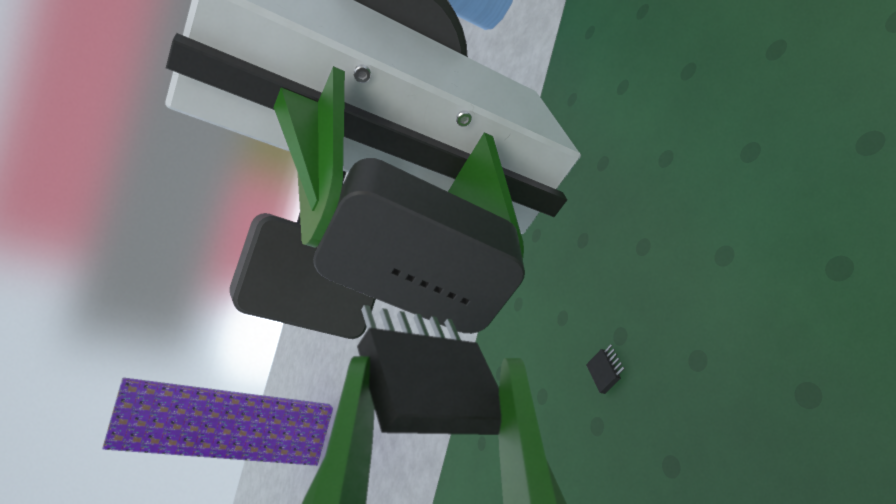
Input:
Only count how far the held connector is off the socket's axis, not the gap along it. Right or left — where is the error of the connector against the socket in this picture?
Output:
Left

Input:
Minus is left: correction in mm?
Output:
4.1 mm

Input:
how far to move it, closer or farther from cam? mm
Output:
farther, 12.2 mm

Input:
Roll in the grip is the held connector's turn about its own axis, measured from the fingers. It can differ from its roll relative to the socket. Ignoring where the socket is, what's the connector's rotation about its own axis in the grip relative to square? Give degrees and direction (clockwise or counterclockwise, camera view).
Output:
31° clockwise

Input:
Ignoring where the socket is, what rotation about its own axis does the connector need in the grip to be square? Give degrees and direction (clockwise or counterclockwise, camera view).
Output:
31° counterclockwise

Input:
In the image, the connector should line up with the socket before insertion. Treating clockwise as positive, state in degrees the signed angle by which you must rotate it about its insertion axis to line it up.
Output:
-2°

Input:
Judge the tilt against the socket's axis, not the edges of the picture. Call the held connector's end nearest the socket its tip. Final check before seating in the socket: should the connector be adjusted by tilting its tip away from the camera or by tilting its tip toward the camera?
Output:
It should be adjusted by tilting its tip 7° away from the camera.

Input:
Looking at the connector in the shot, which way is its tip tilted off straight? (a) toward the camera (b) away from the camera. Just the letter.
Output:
a

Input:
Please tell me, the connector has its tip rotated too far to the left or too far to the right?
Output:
Too far to the left.

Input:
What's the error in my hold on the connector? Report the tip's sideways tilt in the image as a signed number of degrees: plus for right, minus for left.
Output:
-20°

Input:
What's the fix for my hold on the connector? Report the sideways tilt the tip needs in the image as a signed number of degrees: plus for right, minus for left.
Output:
20°
